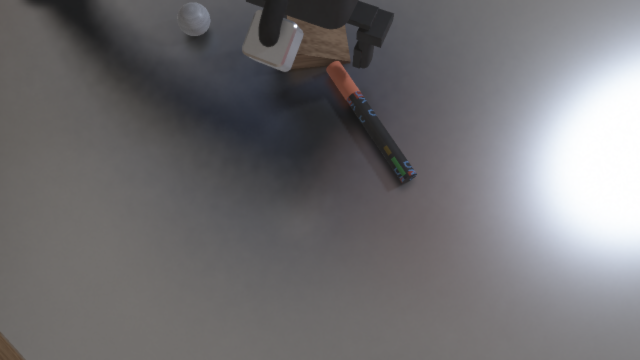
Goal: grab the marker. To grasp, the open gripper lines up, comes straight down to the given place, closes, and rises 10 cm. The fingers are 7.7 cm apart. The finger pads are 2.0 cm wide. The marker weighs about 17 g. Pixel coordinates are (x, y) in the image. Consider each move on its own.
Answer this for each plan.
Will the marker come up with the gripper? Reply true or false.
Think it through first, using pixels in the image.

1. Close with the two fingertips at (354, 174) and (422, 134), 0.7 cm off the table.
Way in: clear.
The fingers overlap it by 0.9 cm from their tips.
Width at the pads: 1.6 cm
Once gripped, the pads press on it head-on.
Weight: about 17 g
Center of mass: (369, 119), 4.0 cm horizontally from the middle of where it's gripped
The pads can hold that.
Answer: true

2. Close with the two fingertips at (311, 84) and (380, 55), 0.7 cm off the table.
Way in: clear.
The fingers overlap it by 1.0 cm from their tips.
Width at the pads: 1.6 cm
Once gripped, the pads press on it head-on.
Weight: about 17 g
Center of mass: (369, 119), 6.2 cm horizontally from the middle of where it's gripped
The pads can hold that.
Answer: true

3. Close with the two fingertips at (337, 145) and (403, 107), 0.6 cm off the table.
Way in: clear.
The fingers overlap it by 1.0 cm from their tips.
Width at the pads: 1.6 cm
Once gripped, the pads press on it head-on.
Weight: about 17 g
Center of mass: (369, 119), 0.5 cm horizontally from the middle of where it's gripped
The pads can hold that.
Answer: true

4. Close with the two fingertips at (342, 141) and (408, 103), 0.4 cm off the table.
Way in: clear.
The fingers overlap it by 1.2 cm from their tips.
Width at the pads: 1.5 cm
Once gripped, the pads press on it head-on.
Weight: about 17 g
Center of mass: (369, 119), 0.4 cm horizontally from the middle of where it's gripped
The pads can hold that.
Answer: true

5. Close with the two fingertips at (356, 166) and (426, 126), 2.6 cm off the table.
Way in: clear.
Between the pads: nothing. They close 1.0 cm short of it.
Answer: false
